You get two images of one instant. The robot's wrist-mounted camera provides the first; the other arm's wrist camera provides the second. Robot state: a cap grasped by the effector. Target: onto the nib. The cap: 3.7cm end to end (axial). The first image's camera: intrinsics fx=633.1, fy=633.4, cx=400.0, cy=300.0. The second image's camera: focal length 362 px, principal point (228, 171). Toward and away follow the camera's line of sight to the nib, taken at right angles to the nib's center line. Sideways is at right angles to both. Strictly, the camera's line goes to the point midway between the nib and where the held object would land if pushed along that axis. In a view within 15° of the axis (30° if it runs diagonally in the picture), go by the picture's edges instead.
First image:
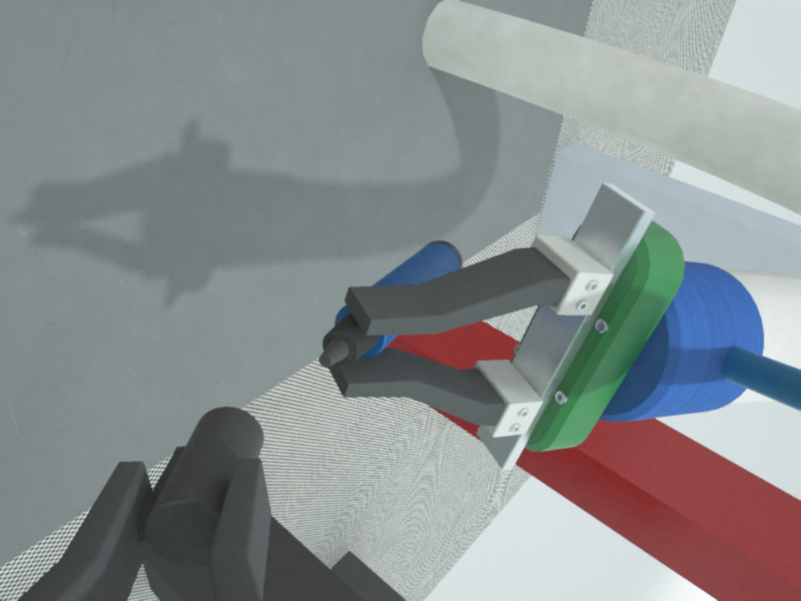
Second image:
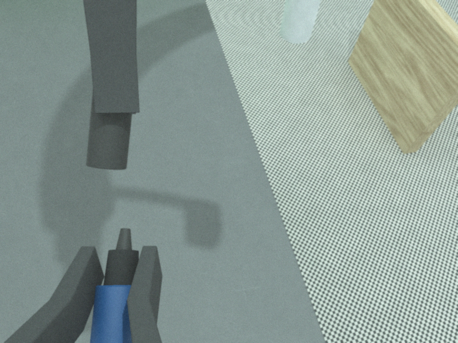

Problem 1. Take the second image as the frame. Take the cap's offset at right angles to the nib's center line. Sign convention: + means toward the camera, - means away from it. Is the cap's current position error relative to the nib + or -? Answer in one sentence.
The error is -.
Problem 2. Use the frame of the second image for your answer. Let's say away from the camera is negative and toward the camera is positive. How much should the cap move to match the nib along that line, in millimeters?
+12.1 mm
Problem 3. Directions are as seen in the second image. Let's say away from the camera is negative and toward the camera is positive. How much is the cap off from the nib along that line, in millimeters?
-12.1 mm
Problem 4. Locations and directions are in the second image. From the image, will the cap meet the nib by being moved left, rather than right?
No
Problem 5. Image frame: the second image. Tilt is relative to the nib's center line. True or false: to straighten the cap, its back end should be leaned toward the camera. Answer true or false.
false
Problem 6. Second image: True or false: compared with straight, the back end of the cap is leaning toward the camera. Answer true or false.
true
